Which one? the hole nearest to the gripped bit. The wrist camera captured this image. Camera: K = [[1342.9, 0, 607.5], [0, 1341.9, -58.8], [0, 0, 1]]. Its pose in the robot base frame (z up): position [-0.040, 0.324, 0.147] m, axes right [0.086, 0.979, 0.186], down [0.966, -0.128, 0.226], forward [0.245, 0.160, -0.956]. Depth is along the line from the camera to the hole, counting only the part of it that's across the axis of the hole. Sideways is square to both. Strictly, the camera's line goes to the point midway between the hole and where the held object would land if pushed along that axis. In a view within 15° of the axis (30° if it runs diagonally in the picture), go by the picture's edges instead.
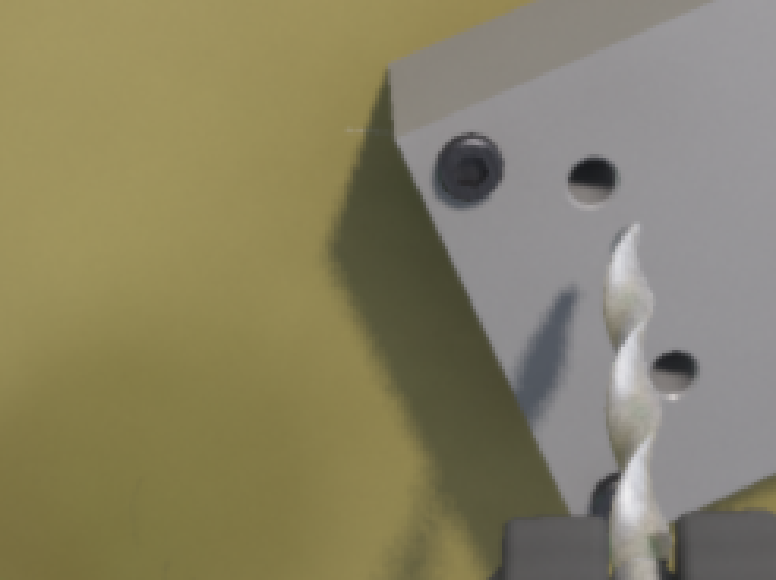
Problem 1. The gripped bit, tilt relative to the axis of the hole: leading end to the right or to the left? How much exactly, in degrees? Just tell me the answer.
Right, 15 degrees

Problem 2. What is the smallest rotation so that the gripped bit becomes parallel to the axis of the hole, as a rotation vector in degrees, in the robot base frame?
[-11, -17, 0]

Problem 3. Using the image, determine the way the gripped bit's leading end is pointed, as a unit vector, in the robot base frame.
[-0.29, 0.18, -0.94]

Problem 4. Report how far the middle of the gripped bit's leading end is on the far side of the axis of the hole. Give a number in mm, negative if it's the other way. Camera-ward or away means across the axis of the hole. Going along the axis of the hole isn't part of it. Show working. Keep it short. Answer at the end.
Leading end at [625, 239], hole at [592, 183]
Gap along the axis ≈ 11.5 mm
Pushed straight in, it lands at [602, 189]
Its miss has a component of 9.6 px further from the camera
Scale that way ≈ 9.06 px/mm
Offset = 9.6 / 9.06 = 1.1 mm
=> 1.1

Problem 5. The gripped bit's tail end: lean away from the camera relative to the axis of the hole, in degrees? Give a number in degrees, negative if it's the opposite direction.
14

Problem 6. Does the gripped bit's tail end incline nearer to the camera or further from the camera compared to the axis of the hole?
Further

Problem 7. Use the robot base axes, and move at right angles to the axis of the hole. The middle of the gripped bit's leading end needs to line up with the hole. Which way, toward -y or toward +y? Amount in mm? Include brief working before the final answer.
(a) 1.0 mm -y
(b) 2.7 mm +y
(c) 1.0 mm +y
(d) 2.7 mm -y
Move to the right ≈ -0.7 mm, along [-0.29, 0.96, 0.00]
Move further from the camera ≈ -1.1 mm, along [0.96, 0.29, 0.00]
y: -0.7 × 0.96 + -1.1 × 0.29 = -1.0 mm
=> a

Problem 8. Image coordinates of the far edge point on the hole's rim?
[601, 203]

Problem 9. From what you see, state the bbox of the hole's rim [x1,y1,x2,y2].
[568, 160, 616, 206]

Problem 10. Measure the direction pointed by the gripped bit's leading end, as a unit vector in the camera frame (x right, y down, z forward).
[-0.02, -0.52, 0.86]

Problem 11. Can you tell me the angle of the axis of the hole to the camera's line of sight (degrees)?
25 degrees

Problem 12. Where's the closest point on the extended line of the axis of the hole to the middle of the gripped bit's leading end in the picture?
[614, 233]
